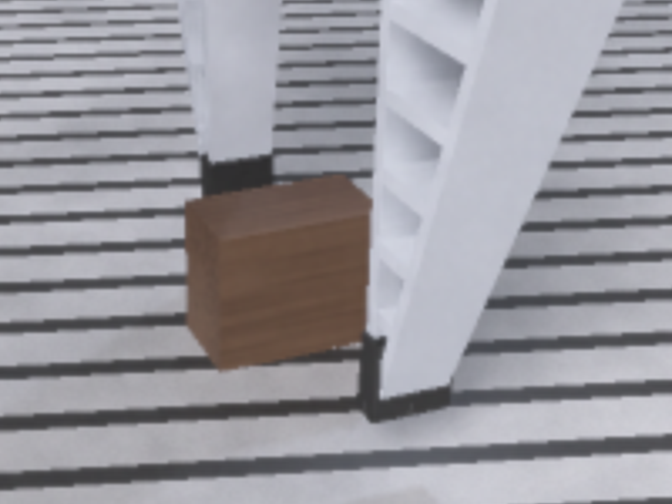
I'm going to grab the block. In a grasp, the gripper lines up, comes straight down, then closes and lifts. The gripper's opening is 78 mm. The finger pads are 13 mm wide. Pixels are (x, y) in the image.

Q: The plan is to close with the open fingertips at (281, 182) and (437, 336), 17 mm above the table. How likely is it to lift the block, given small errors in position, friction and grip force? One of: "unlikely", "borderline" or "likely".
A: likely
